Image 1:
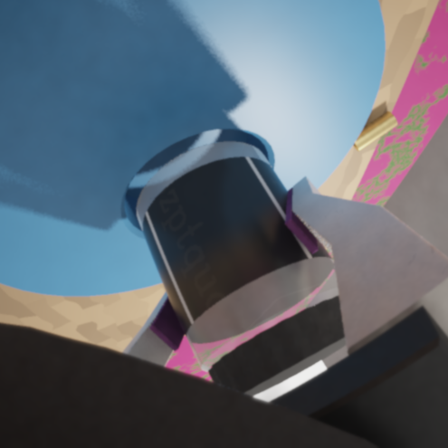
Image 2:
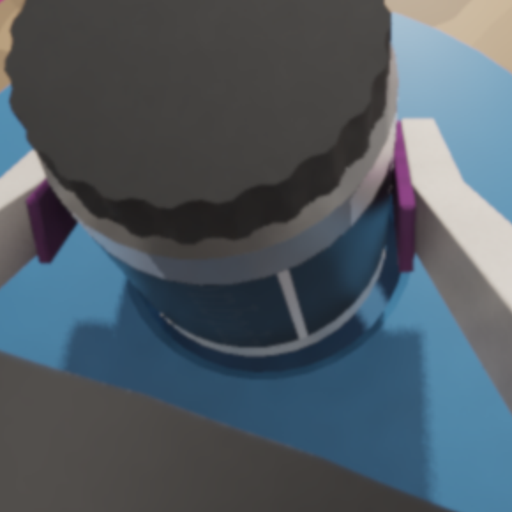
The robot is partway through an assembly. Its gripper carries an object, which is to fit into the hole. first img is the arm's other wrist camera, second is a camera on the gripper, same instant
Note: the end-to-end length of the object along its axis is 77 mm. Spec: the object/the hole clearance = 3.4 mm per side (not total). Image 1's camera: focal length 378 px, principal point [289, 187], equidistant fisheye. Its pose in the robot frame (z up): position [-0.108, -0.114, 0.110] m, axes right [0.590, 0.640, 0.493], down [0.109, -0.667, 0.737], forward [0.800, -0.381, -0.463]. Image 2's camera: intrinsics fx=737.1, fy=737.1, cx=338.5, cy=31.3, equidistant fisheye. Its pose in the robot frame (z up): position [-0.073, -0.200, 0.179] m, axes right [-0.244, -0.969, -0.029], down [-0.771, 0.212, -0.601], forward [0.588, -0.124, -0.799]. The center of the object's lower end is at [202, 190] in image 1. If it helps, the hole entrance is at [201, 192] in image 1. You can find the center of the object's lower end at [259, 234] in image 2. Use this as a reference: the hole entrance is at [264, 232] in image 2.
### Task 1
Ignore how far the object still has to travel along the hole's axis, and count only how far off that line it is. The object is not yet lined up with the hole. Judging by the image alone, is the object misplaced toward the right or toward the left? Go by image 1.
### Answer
Toward the right
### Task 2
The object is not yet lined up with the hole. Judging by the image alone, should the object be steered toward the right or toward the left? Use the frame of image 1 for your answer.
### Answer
Toward the left
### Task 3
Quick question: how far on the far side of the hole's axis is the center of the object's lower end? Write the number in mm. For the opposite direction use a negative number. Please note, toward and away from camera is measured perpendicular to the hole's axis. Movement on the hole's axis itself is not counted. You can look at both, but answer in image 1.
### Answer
-1.1
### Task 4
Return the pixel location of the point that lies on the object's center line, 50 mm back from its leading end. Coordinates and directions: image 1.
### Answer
[260, 299]
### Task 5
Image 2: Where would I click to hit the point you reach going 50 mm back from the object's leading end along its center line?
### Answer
[222, 123]
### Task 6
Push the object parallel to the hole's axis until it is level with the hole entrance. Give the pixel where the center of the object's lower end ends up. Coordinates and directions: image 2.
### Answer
[259, 234]
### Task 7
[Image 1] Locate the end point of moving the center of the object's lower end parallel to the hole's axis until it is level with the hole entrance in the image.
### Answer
[202, 190]
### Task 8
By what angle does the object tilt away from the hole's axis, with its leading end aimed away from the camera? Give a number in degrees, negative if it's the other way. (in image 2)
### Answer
0
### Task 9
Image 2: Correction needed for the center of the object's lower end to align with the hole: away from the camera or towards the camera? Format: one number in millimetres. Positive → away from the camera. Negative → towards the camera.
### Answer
0.2
